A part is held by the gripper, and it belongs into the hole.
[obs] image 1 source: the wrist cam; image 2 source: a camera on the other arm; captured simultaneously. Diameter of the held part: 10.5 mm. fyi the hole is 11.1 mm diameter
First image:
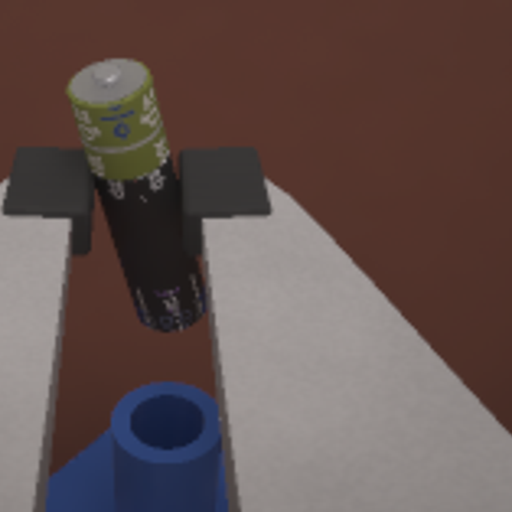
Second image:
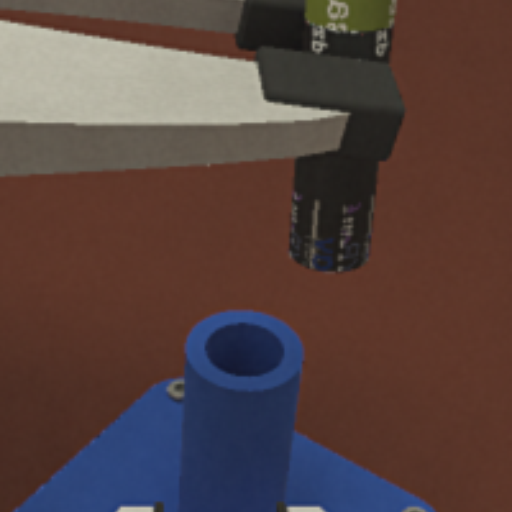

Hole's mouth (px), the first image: (167, 421)
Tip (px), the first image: (172, 307)
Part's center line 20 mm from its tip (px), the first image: (146, 216)
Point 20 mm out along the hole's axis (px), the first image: (168, 345)
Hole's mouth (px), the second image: (244, 349)
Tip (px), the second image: (328, 255)
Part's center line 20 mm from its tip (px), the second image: (341, 111)
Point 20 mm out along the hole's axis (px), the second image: (254, 235)
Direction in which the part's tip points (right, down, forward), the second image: [-0.02, 0.88, 0.47]
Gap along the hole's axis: 17 mm
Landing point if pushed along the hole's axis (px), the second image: (315, 352)
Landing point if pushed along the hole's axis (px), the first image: (171, 374)
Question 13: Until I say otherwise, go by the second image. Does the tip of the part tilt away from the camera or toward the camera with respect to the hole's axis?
Toward
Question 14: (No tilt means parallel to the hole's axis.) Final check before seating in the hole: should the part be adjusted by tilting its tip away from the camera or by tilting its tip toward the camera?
It should be adjusted by tilting its tip 11° away from the camera.
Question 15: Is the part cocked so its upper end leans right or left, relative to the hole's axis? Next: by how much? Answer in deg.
Left, 2°
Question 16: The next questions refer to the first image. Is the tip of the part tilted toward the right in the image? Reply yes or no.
yes
